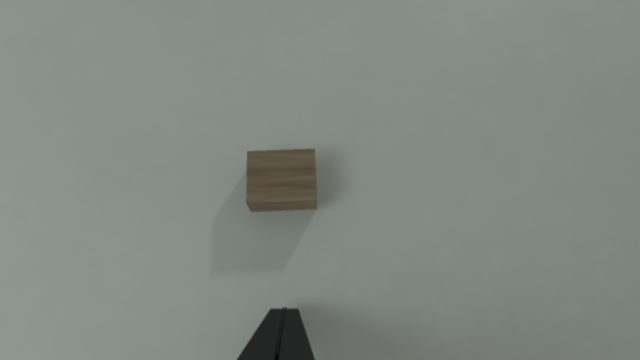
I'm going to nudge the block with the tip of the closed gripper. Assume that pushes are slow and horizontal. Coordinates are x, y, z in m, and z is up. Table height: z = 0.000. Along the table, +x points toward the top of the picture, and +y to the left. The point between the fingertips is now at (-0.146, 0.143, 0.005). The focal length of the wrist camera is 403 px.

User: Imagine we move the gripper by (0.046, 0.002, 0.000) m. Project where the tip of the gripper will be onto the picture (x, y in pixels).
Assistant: (282, 200)

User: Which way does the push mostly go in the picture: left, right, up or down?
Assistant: up

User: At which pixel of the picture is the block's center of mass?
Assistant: (282, 180)

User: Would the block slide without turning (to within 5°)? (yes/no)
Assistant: yes
